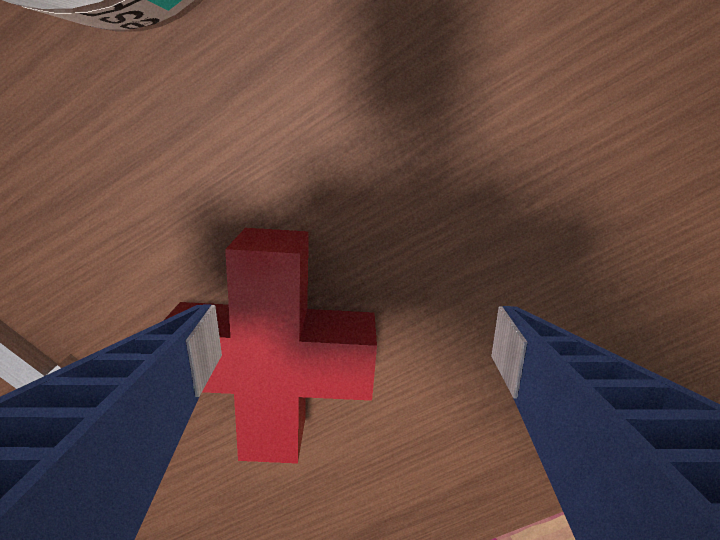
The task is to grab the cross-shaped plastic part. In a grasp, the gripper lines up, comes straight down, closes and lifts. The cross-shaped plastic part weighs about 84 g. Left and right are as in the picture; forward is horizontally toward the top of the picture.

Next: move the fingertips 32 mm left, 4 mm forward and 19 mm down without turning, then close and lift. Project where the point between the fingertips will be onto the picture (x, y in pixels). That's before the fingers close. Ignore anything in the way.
(253, 288)

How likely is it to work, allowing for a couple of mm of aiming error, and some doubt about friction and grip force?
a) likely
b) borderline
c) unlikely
c

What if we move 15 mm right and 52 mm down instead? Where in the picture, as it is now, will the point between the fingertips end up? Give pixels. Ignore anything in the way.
(395, 263)

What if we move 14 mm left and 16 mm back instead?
(310, 380)
